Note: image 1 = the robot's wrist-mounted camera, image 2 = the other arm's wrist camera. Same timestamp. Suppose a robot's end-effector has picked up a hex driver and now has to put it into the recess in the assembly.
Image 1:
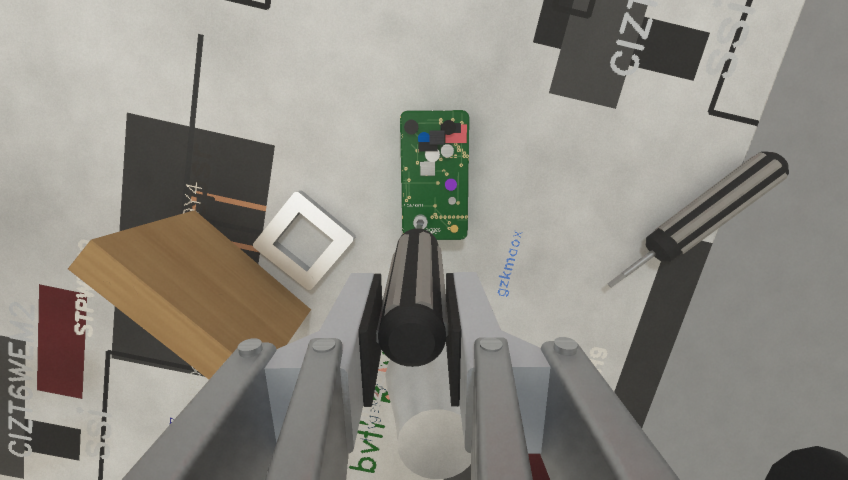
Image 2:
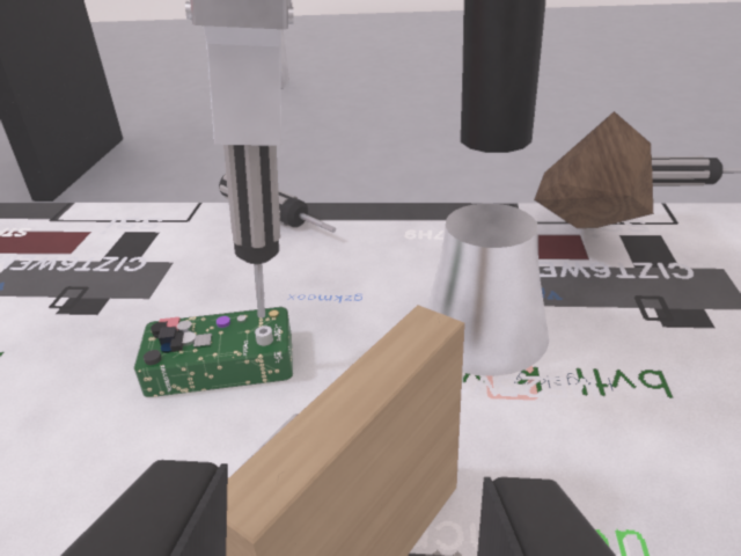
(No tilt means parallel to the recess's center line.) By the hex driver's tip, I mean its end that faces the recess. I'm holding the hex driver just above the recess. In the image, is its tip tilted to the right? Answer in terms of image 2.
No
